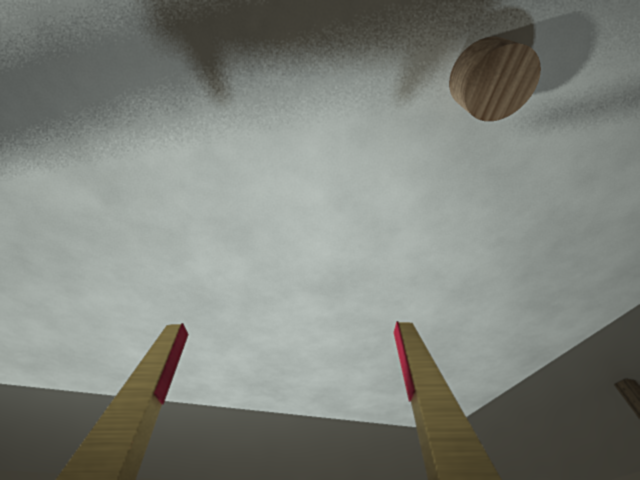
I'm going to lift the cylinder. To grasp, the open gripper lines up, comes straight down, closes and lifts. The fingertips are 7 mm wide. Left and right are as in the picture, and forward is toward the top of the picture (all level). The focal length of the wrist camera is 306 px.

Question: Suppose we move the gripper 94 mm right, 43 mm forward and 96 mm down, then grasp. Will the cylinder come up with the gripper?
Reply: No

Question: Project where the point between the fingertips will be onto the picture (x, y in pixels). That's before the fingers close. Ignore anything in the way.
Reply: (475, 121)

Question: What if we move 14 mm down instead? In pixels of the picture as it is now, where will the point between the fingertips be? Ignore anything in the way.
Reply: (292, 298)

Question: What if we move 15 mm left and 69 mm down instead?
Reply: (270, 219)

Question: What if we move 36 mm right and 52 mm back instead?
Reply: (372, 388)

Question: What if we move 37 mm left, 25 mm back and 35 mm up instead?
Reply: (179, 460)

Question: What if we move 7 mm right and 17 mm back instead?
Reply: (309, 351)

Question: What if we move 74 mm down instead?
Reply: (298, 213)

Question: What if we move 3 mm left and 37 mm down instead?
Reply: (289, 259)
